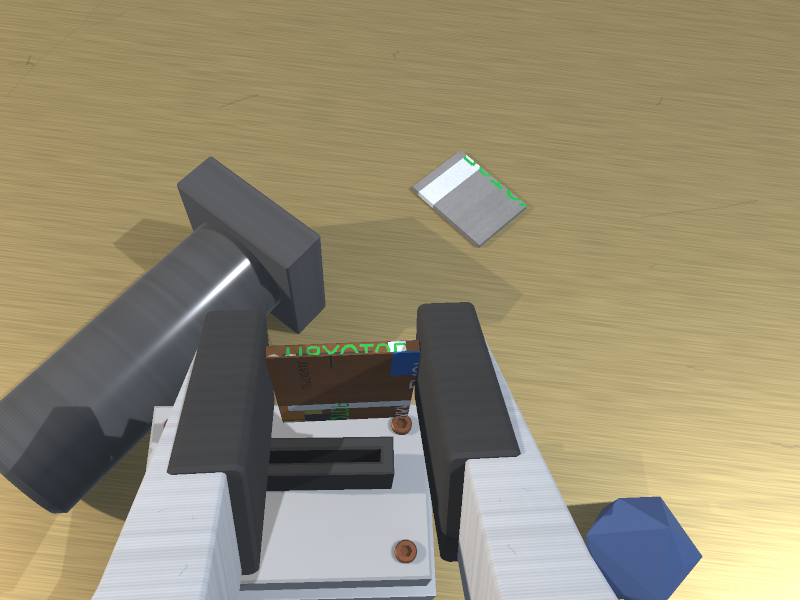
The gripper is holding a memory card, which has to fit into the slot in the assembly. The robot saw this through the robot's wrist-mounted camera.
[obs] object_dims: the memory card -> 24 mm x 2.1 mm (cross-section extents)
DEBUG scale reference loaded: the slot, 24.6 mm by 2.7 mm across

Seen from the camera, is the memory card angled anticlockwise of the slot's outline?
Yes
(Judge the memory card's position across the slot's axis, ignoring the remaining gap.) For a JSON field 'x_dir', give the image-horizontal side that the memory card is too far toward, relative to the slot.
right
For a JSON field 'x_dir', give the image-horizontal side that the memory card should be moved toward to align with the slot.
left
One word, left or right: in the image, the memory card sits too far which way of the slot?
right
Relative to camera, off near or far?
Far
